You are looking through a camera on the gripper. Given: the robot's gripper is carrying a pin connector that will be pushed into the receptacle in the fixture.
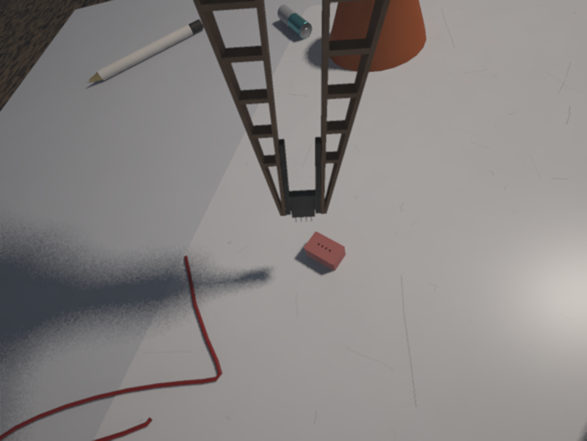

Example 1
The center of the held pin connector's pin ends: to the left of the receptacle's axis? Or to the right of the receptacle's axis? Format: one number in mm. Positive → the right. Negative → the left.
-6.1

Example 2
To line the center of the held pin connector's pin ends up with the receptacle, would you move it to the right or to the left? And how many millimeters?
6.1 mm right

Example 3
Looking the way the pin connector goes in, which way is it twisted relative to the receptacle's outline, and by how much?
Counterclockwise, 38°

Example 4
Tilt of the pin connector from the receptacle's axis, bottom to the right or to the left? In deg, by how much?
8 degrees left

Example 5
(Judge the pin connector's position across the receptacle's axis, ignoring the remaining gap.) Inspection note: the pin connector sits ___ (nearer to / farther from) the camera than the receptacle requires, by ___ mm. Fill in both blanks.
Farther from, 3.6 mm

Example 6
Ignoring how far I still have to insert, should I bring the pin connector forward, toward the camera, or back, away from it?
I should bring it forward.

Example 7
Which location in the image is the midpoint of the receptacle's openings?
[324, 247]

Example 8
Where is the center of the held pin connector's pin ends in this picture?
[303, 221]

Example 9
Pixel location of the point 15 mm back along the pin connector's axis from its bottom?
[302, 205]

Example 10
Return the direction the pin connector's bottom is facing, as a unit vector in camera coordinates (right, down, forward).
[0.05, 0.49, 0.87]

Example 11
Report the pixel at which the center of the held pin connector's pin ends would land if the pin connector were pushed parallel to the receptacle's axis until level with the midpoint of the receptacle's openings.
[312, 245]

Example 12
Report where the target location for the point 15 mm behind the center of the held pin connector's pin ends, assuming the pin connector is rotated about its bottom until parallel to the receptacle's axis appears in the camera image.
[298, 205]
